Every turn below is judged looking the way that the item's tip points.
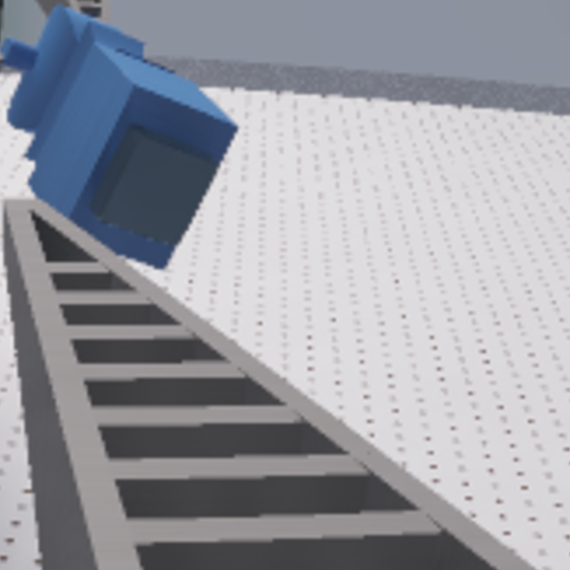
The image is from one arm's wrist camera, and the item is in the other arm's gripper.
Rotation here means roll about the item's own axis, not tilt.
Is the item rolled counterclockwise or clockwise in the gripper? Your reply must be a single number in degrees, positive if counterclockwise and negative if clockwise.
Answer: 16
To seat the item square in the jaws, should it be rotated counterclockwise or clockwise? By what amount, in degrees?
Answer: Clockwise, 16°
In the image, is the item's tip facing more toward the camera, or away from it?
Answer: Toward
